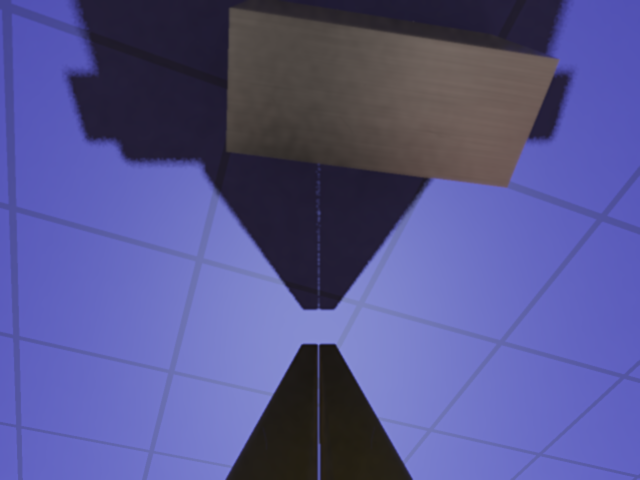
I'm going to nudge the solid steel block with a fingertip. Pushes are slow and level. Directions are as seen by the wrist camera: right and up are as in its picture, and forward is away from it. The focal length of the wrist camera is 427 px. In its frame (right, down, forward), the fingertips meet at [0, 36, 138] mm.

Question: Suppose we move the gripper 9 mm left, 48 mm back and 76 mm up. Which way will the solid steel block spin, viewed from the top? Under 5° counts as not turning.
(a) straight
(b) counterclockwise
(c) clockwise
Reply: c
